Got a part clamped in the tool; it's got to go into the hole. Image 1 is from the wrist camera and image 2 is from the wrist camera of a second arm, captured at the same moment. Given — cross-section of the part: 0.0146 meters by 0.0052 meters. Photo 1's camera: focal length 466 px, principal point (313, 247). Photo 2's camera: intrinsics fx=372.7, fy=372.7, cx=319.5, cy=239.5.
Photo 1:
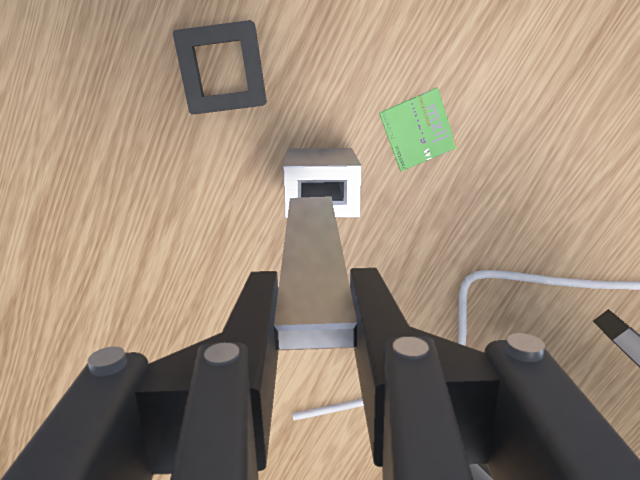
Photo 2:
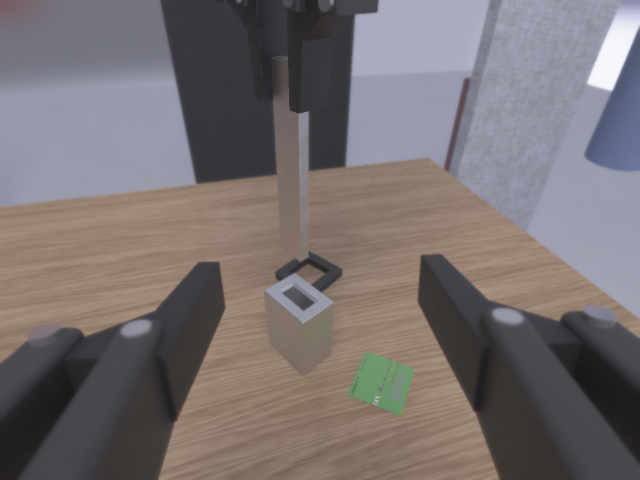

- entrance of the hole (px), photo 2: (298, 295)
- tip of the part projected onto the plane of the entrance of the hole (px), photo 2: (295, 289)

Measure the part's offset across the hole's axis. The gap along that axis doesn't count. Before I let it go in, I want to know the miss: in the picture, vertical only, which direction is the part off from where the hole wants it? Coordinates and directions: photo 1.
Up
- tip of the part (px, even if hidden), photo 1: (310, 203)
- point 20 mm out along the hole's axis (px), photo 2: (297, 266)
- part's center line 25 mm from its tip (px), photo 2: (293, 210)

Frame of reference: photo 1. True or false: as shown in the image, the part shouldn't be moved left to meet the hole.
True

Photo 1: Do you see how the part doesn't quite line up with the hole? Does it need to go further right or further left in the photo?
It needs to go further right.
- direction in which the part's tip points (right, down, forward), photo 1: [-0.02, -0.36, 0.93]
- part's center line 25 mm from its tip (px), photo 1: (311, 226)
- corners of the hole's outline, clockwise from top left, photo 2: (281, 290), (293, 284), (315, 301), (303, 308)
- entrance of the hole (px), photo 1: (322, 192)
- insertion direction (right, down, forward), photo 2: [-0.02, 0.81, 0.58]
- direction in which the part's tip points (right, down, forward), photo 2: [-0.02, 0.81, 0.59]
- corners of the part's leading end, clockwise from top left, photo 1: (291, 199), (329, 198), (329, 208), (292, 209)
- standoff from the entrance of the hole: 24 mm
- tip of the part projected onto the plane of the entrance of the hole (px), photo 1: (310, 187)
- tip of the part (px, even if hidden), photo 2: (294, 253)

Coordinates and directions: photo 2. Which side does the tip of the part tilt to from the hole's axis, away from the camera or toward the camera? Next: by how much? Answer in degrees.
0°
